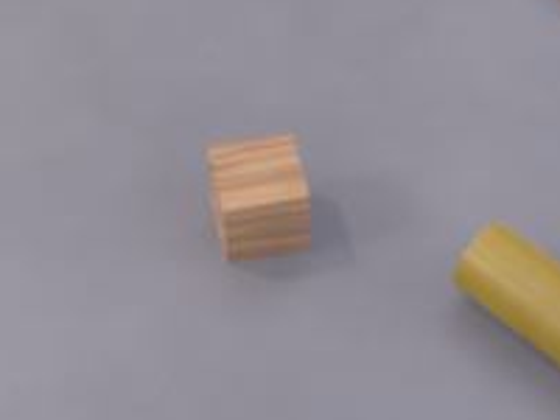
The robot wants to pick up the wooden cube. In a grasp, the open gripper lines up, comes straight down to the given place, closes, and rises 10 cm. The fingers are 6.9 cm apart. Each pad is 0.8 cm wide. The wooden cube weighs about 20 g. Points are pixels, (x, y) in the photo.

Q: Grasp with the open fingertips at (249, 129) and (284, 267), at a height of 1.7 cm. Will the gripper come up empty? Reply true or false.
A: false
